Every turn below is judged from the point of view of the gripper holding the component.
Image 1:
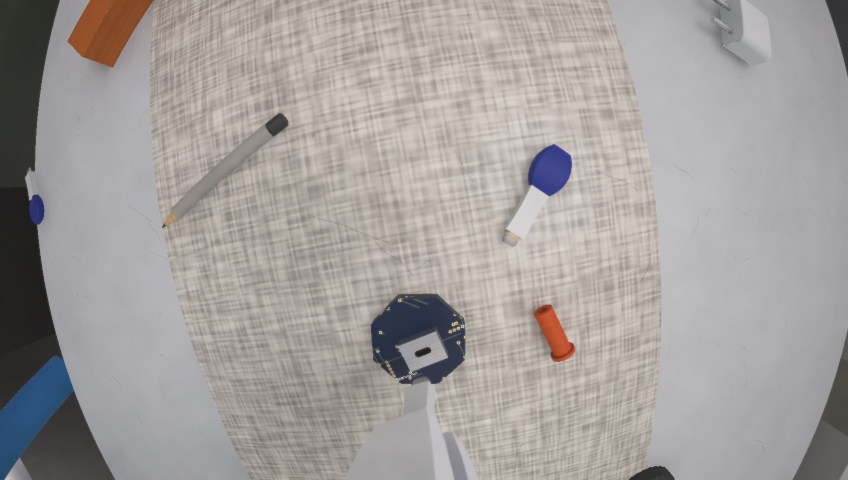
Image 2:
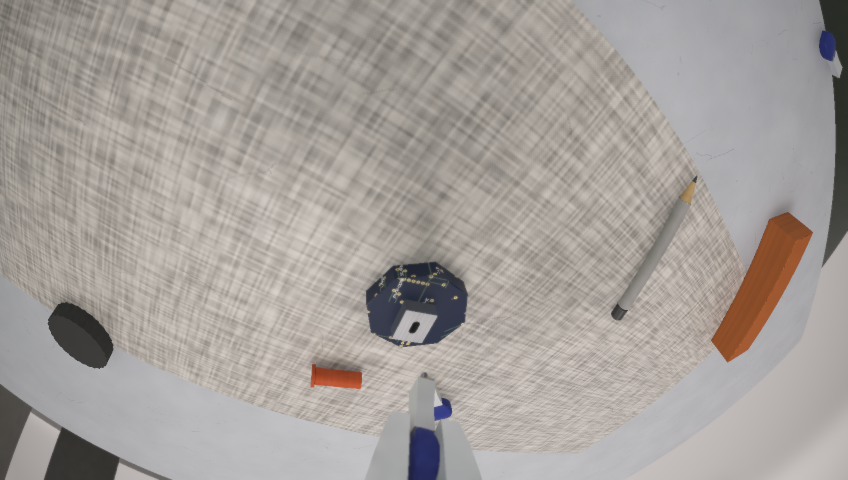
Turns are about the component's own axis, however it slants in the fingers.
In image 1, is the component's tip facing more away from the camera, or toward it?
away
